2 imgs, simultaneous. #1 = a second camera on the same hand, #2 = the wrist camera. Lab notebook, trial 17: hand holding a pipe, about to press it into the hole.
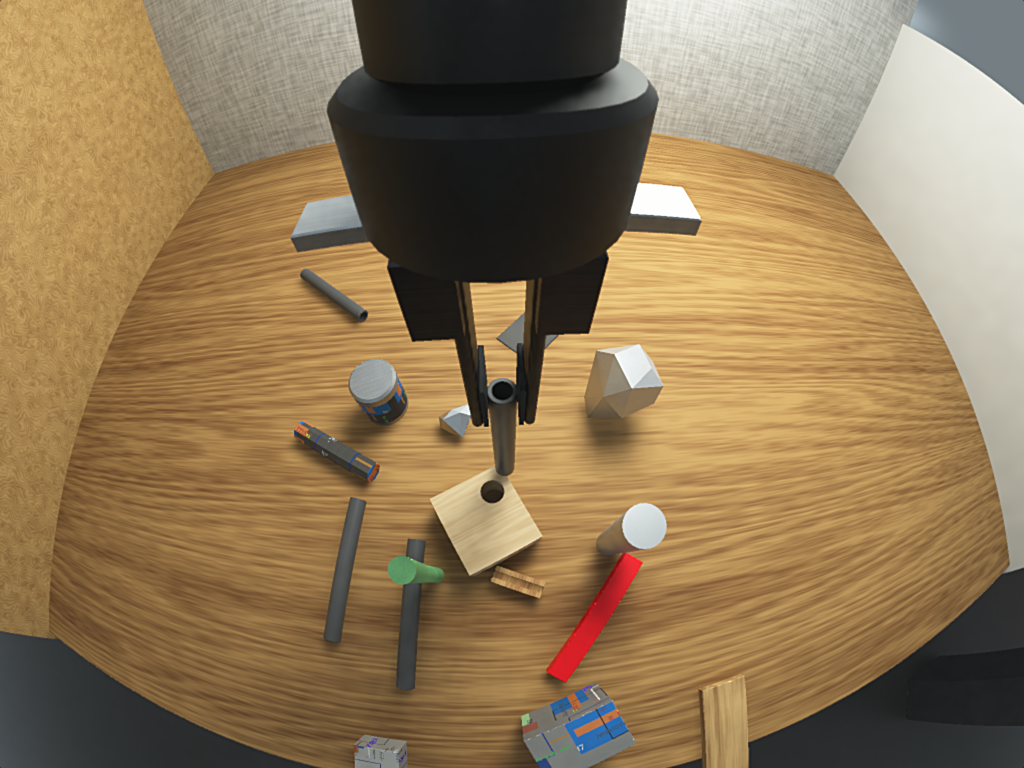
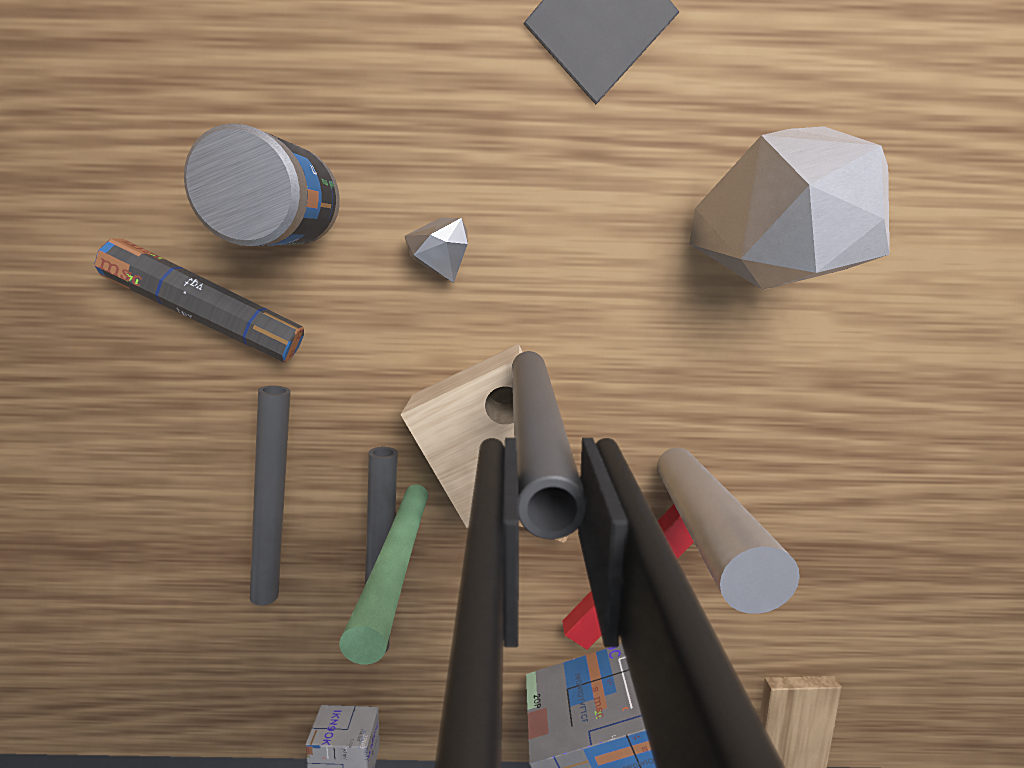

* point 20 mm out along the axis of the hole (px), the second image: (504, 422)

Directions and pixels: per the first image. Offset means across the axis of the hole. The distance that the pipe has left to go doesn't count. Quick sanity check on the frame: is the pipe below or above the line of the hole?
Above

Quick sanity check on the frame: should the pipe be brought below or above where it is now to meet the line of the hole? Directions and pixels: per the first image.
Below
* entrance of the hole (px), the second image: (505, 405)
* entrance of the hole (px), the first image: (492, 491)
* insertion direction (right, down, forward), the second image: [0.00, -0.28, 0.96]
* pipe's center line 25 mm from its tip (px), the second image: (531, 384)
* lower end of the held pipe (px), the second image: (528, 367)

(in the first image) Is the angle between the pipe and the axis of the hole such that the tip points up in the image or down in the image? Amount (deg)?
0 degrees
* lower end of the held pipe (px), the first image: (504, 466)

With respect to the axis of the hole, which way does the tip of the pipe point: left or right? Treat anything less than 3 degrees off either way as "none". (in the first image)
none
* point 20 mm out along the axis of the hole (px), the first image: (490, 484)
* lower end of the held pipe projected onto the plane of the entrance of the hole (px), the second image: (528, 366)
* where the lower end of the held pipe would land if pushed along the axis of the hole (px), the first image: (504, 467)
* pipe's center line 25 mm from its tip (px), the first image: (504, 455)
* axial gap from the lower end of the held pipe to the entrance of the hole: 2.3 mm

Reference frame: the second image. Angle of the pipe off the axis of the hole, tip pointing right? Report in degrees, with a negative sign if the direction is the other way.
0

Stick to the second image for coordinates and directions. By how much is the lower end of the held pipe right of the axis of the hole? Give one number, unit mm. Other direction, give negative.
+10.5
